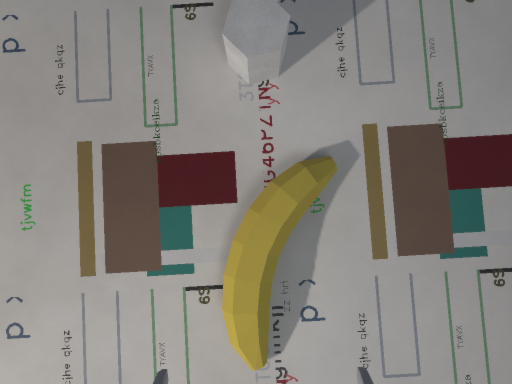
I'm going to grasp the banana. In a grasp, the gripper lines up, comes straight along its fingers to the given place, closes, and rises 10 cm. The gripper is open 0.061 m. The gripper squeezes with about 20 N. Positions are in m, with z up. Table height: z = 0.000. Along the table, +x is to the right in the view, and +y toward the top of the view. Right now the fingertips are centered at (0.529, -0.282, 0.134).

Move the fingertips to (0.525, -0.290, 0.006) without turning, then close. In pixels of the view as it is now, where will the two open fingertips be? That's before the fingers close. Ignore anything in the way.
(207, 311) and (302, 310)

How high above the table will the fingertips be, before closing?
0.006 m

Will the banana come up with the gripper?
Yes

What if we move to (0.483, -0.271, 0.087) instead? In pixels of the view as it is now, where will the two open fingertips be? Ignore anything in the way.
(90, 308) and (226, 307)

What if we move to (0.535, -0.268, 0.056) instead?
(215, 290) and (332, 289)

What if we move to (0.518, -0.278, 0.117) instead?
(148, 348) and (314, 346)
